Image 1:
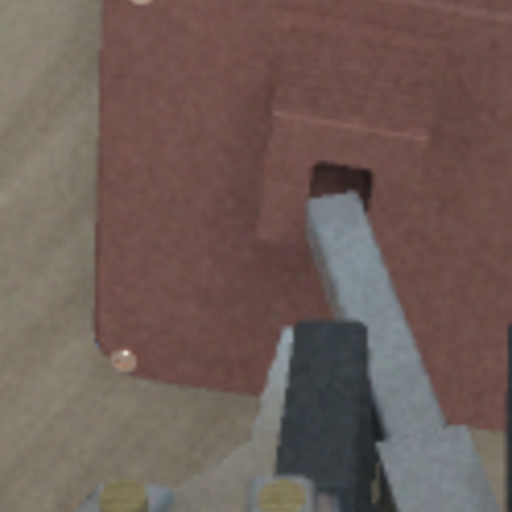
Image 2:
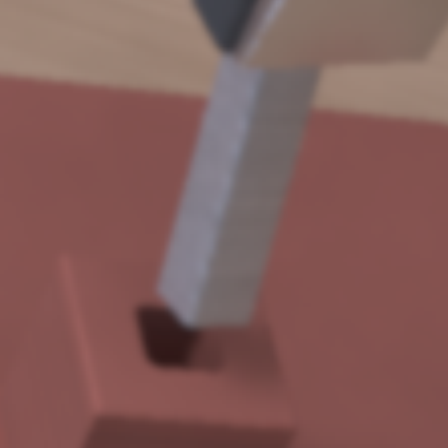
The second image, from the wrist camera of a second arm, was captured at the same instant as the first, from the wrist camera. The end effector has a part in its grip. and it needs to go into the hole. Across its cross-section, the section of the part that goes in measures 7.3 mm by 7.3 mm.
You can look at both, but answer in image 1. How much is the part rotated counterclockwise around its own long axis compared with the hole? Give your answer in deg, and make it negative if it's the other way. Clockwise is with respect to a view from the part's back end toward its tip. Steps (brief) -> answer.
Across its tip, its midline runs from (306, 222) to (360, 212)
Matched to the hole, that would run from (306, 217) to (360, 217)
So it's rolled about 11° counterclockwise
Final answer: 11
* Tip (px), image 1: (333, 217)
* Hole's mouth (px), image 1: (340, 191)
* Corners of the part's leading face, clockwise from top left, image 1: (304, 200), (358, 190), (361, 234), (308, 244)
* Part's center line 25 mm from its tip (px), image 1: (378, 342)
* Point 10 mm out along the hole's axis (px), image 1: (335, 235)
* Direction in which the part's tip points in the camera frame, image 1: [-0.28, -0.70, 0.66]
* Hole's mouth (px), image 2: (179, 338)
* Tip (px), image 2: (203, 305)
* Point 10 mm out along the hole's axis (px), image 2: (212, 268)
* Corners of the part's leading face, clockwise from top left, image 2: (154, 286), (218, 284), (253, 324), (187, 326)
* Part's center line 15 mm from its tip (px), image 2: (241, 169)
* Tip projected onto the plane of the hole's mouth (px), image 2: (185, 342)
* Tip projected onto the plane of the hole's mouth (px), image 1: (336, 194)
